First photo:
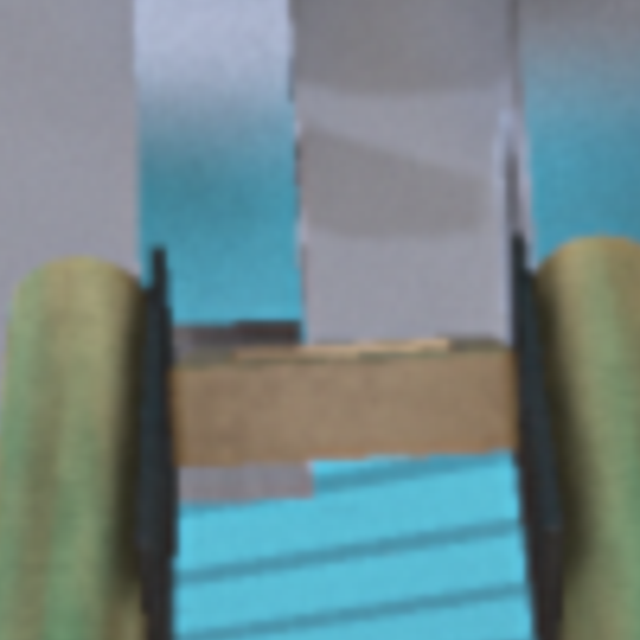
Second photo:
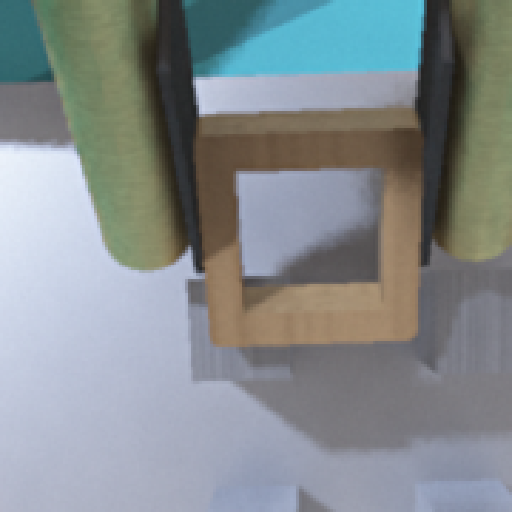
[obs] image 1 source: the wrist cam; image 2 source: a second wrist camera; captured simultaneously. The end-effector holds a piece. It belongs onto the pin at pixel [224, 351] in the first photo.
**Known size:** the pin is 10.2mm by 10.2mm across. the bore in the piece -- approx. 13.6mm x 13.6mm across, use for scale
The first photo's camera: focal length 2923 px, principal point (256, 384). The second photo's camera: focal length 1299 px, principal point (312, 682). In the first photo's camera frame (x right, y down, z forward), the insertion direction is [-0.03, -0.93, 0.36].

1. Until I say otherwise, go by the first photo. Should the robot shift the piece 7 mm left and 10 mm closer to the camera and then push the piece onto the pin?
No. That move goes the wrong way. Swing the piece's tail end 24° closer to the camera, pivoting on its leading end. Shift the piece 7 mm left and 10 mm farther from the camera. Then push it straight on.
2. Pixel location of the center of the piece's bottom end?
(340, 349)
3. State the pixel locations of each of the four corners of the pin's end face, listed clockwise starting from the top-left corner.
(140, 325), (301, 318), (305, 376), (152, 383)
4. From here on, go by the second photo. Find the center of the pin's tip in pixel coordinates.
(239, 329)
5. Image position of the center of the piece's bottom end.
(309, 218)
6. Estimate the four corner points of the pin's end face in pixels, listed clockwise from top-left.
(186, 278), (287, 275), (291, 379), (192, 382)
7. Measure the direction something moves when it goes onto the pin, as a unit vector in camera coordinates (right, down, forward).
[-0.01, -0.30, 0.95]
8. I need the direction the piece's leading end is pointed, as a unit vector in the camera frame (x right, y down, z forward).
[-0.03, -0.66, 0.75]
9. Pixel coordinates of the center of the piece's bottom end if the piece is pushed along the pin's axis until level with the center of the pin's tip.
(309, 220)
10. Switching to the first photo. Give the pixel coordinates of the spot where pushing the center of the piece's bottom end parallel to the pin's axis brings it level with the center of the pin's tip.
(337, 285)
